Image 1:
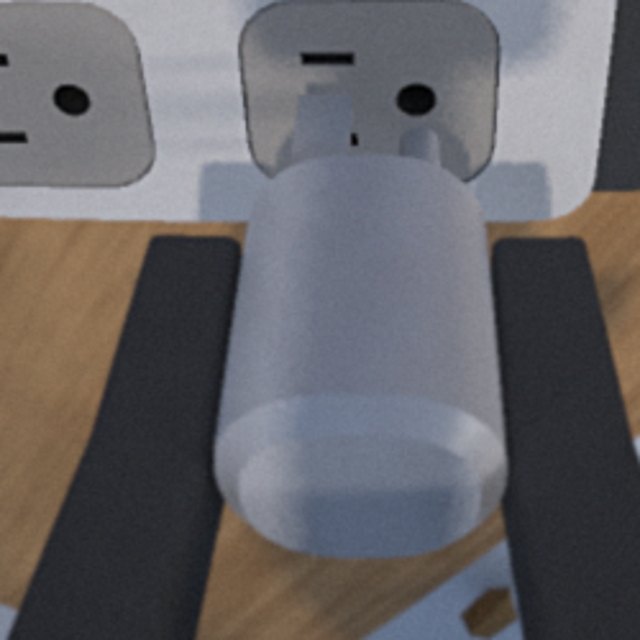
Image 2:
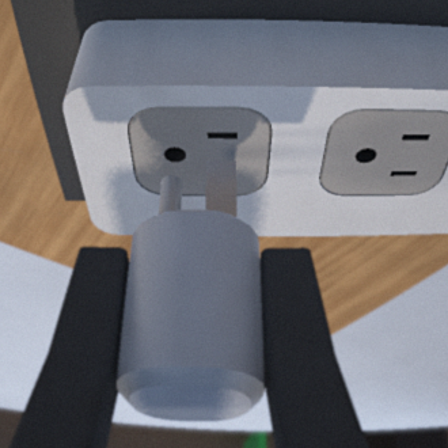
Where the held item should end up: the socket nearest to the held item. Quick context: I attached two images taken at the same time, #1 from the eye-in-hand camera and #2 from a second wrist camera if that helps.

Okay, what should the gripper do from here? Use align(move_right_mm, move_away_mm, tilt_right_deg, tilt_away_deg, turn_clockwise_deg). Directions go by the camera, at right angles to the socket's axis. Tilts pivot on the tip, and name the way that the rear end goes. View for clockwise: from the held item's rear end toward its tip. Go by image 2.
align(0.2, 0.1, 0, 0, 0)
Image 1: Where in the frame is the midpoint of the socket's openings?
x=370, y=100
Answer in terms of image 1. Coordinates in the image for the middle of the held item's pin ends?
x=370, y=140
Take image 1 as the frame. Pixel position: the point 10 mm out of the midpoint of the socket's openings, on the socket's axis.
x=368, y=149
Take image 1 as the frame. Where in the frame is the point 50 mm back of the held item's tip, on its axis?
x=360, y=487
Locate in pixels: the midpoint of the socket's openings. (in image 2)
x=200, y=154
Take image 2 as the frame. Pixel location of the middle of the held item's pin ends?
x=198, y=181
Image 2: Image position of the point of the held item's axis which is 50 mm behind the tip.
x=190, y=397
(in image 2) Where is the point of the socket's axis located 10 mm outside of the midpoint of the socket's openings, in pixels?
x=199, y=187
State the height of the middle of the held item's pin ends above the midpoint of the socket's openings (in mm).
8 mm
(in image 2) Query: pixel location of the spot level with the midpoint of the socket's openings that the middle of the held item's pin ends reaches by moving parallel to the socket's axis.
x=199, y=154
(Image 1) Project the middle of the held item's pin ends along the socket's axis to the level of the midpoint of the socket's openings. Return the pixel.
x=371, y=101
